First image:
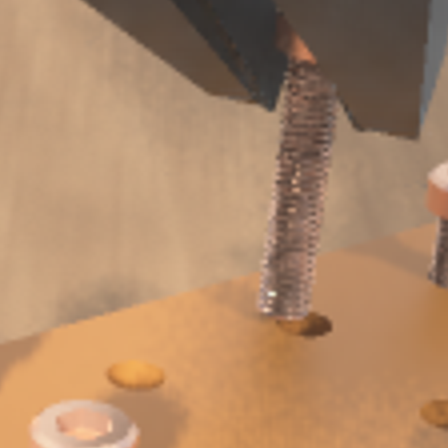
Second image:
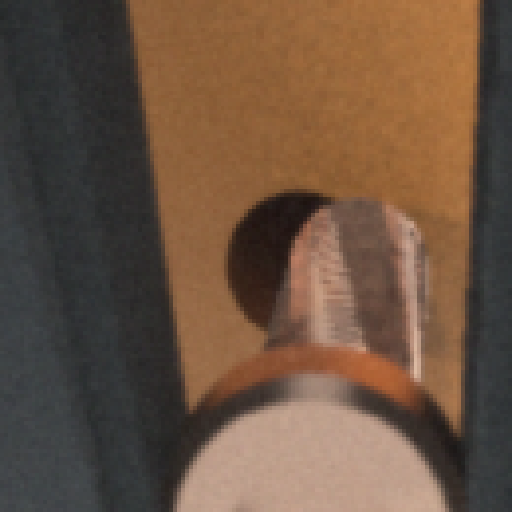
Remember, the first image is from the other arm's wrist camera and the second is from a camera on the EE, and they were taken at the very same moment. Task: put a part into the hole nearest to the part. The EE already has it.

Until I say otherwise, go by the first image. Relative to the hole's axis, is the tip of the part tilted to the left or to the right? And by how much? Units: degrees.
left, 1 deg
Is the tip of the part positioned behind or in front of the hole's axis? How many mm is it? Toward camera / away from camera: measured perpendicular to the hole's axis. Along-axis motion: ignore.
behind, 0.6 mm
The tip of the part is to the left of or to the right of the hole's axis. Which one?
left
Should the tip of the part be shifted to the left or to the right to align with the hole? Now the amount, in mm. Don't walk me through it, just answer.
right, 2.6 mm
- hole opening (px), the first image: [304, 323]
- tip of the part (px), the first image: [282, 309]
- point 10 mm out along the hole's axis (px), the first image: [314, 242]
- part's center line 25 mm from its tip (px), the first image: [311, 97]
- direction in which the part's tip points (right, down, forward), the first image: [-0.10, 0.84, 0.54]
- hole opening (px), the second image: [299, 267]
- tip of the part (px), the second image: [360, 267]
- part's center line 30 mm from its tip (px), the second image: [320, 490]
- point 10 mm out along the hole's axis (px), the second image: [289, 324]
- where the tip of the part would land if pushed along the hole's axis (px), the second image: [360, 261]
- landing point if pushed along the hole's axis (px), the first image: [281, 319]
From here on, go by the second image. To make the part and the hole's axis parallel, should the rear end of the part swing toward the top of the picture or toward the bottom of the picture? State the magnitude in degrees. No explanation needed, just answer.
0 deg
